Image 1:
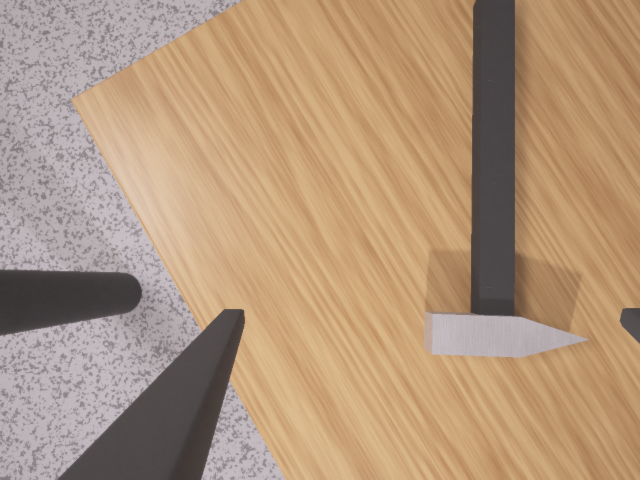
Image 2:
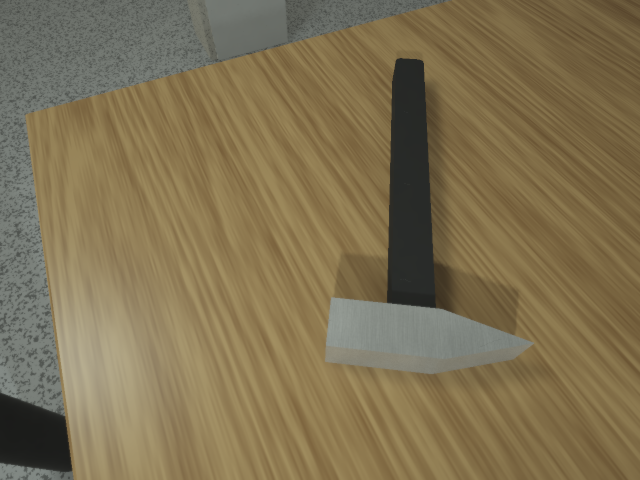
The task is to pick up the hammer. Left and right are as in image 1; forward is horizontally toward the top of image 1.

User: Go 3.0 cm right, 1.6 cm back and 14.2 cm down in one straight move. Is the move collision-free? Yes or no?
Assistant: No
